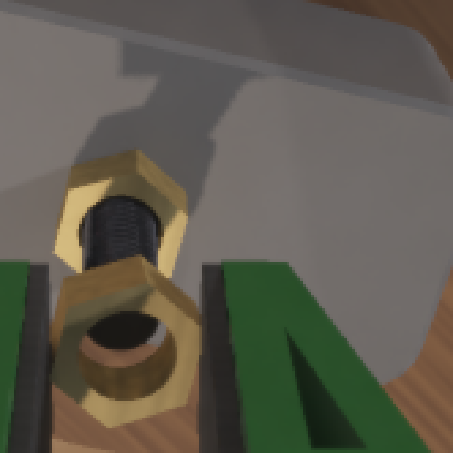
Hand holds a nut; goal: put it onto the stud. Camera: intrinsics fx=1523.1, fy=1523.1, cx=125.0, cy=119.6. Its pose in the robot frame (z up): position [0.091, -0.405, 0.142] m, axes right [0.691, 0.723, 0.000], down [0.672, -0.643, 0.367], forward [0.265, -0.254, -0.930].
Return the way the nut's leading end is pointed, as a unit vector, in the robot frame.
[-0.02, -0.12, -0.99]

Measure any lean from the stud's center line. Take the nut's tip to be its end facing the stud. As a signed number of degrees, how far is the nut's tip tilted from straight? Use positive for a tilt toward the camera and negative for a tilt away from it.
-4°

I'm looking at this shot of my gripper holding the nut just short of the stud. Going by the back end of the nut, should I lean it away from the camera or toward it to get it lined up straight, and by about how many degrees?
Away from the camera, 4°

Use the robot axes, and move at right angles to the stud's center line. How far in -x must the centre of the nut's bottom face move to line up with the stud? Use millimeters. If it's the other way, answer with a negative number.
0

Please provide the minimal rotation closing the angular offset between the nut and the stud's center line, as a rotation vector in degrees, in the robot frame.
[7, -1, 0]

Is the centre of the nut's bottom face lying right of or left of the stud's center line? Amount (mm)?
0 mm

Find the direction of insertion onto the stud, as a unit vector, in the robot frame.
[0.00, 0.00, -1.00]

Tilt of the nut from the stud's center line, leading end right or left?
Left
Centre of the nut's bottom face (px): (120, 323)
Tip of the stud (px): (120, 316)
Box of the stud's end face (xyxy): [79, 281, 160, 352]
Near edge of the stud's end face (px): (120, 280)
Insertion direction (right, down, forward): [0.00, -0.37, 0.93]
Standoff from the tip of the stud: 1 mm
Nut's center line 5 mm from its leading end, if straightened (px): (120, 360)
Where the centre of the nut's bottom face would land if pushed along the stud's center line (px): (120, 318)
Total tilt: 7°
